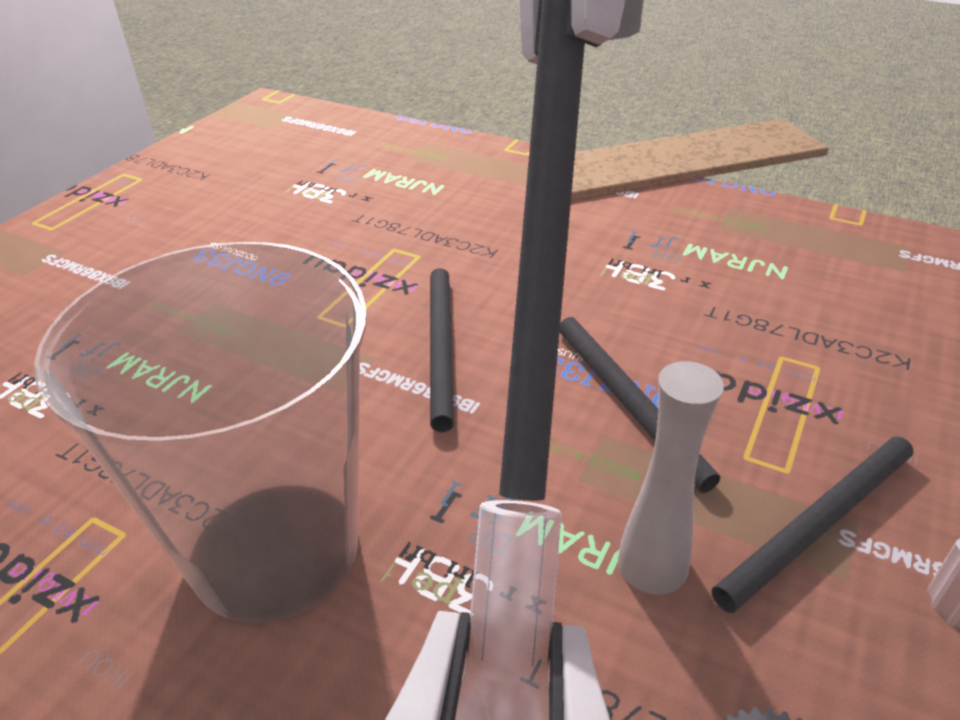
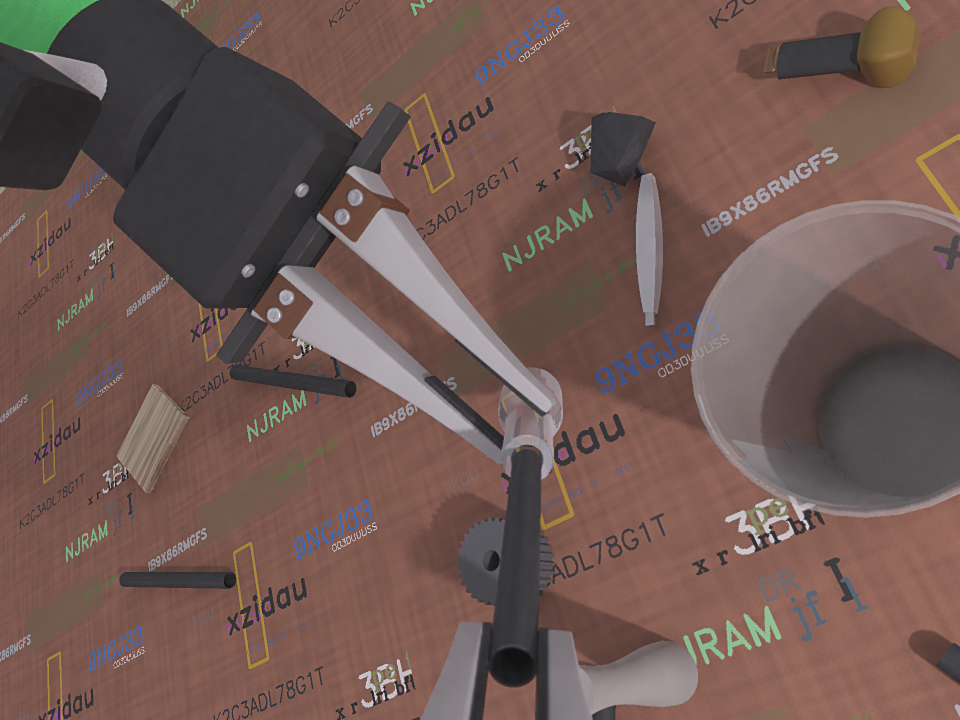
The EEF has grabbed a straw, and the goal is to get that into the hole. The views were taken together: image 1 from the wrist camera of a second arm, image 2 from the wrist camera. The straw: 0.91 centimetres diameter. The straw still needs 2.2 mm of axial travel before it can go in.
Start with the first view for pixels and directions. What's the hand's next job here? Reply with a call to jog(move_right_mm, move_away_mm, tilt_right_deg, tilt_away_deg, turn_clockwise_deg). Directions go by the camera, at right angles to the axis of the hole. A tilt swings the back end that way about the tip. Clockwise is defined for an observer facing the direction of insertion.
jog(0.0, 0.0, 0, 0, 0)
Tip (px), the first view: (521, 496)
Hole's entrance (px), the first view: (520, 507)
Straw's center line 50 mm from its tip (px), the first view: (544, 243)
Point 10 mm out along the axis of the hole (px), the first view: (525, 456)
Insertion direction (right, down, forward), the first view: [-0.09, 1.00, -0.01]
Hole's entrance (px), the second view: (527, 460)
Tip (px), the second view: (526, 462)
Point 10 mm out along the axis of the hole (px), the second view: (526, 472)
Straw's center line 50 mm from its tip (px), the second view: (521, 540)
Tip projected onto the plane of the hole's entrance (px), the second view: (527, 460)
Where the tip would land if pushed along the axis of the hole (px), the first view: (520, 507)
